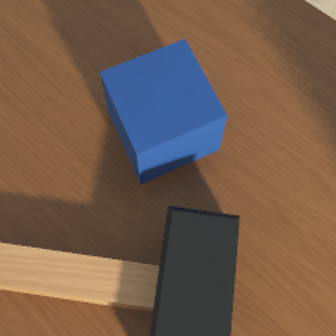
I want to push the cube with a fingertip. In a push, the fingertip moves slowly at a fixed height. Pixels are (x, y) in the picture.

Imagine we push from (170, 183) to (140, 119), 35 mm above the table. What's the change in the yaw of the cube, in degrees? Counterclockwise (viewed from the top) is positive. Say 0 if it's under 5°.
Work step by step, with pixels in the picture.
In the picture, it goes mostly up.
The center of mass is at (162, 112).
The push's line passes left of the center of mass.
Pushing up, left of the center of mass, turns it clockwise.
Answer: -22
